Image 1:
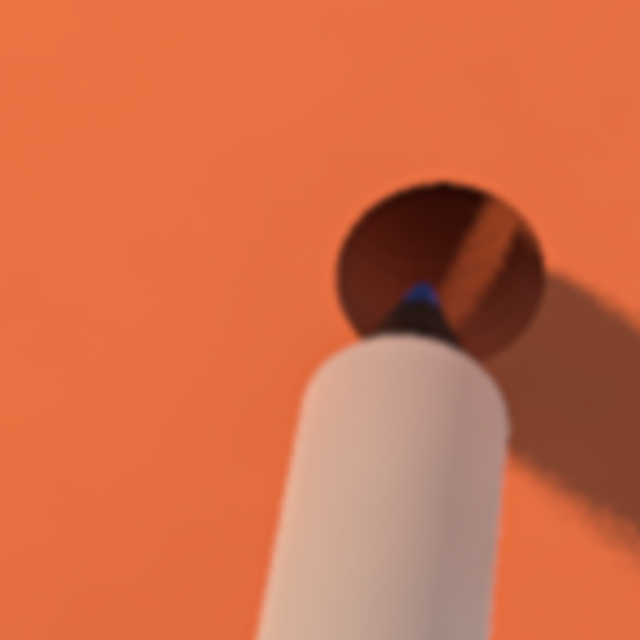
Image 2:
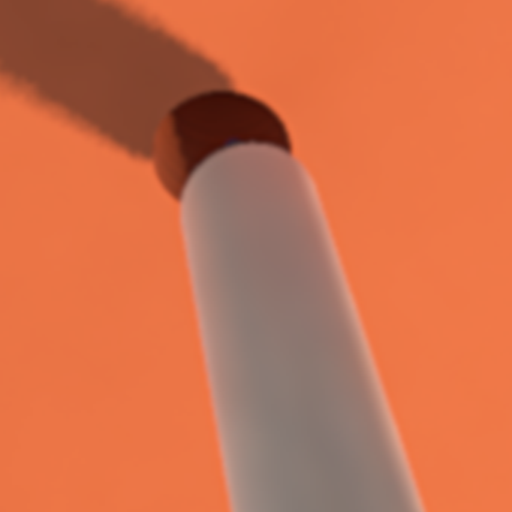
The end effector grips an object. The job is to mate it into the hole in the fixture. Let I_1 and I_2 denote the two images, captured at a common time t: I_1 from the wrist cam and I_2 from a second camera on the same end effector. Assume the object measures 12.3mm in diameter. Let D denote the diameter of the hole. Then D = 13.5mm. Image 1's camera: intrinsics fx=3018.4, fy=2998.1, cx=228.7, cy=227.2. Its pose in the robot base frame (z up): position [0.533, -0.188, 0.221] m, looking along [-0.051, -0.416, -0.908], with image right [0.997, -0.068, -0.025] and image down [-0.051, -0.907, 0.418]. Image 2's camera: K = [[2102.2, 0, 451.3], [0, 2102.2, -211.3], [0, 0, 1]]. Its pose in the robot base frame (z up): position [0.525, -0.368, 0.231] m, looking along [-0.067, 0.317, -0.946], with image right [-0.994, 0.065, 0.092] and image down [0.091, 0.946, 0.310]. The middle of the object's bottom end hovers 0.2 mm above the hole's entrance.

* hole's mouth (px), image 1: (440, 277)
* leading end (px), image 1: (422, 291)
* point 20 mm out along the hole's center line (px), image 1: (453, 426)
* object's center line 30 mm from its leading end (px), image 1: (383, 572)
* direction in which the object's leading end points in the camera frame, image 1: [0.13, -0.50, 0.85]
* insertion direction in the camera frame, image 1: [0.03, -0.42, 0.91]
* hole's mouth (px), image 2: (222, 153)
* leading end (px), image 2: (233, 145)
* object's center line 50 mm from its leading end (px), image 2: (297, 396)
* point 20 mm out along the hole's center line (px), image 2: (219, 261)
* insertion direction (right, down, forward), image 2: [-0.09, -0.31, 0.95]
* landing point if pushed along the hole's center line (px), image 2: (233, 144)
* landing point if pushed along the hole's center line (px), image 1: (422, 289)

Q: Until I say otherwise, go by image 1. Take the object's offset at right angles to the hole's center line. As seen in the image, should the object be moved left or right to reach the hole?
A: Right

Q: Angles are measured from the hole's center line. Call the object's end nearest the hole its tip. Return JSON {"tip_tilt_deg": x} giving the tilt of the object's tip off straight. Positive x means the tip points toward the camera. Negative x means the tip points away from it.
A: {"tip_tilt_deg": 5}

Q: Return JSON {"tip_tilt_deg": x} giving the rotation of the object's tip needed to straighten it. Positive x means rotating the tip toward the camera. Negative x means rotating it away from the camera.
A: {"tip_tilt_deg": -5}

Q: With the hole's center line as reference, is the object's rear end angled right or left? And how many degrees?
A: left, 6°

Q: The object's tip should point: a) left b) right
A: a

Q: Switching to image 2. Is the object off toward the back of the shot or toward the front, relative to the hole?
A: Toward the front

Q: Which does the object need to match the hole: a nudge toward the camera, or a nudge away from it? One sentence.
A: It needs a nudge away from the camera.
